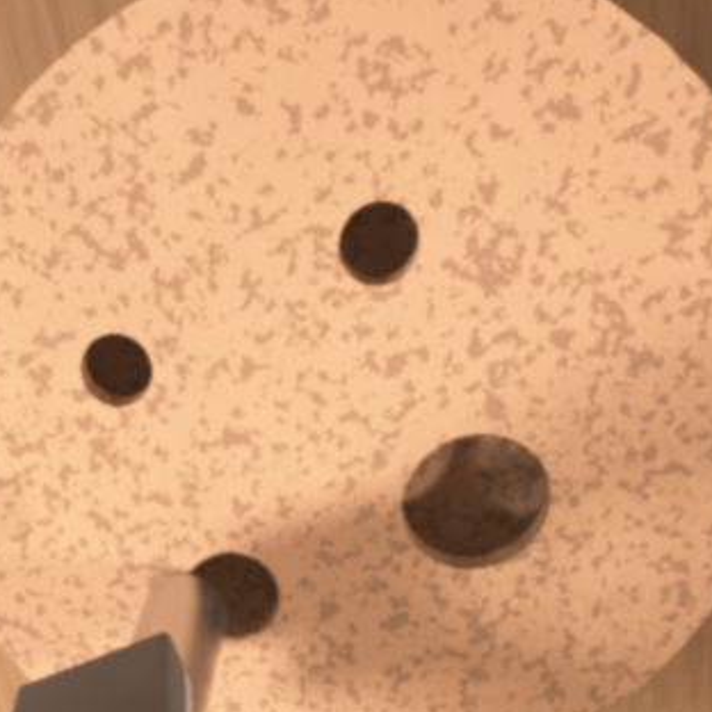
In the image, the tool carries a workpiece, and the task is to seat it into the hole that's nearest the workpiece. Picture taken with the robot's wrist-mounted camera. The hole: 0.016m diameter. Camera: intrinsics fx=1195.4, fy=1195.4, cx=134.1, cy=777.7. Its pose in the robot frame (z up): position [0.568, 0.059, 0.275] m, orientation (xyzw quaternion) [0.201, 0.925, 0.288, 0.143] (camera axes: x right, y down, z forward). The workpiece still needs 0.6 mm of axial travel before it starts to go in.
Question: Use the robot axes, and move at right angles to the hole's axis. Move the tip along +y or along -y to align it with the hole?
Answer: +y
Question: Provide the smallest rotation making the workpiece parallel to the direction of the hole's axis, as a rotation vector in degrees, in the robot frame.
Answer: [-2, 0, 0]
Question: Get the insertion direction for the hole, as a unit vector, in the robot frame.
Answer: [0.00, 0.00, -1.00]
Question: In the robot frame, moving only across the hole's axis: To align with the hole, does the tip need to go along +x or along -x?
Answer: -x
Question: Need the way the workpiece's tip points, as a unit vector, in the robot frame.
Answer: [0.00, 0.03, -1.00]
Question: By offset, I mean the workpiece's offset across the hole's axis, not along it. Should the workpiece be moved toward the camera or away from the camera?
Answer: toward the camera
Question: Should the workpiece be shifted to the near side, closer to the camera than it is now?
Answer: Yes
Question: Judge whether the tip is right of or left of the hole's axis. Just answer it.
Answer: Left
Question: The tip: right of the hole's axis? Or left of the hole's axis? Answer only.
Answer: Left
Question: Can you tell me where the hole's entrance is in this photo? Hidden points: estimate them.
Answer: (230, 597)
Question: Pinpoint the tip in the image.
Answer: (186, 611)
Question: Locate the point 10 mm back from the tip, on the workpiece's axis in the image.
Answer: (178, 638)
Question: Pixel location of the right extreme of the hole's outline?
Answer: (277, 606)
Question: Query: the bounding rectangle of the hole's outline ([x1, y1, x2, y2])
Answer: [183, 553, 278, 638]
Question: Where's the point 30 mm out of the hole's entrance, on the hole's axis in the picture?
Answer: (213, 692)
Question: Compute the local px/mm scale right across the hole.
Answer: 5.9
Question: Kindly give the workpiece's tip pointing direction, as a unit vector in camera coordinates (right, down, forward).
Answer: [0.17, -0.57, 0.81]
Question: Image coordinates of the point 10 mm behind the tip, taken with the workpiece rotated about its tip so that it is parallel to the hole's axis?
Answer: (179, 640)
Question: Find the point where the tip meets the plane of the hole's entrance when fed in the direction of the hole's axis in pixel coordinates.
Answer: (186, 609)
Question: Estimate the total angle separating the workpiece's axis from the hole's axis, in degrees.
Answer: 2.0
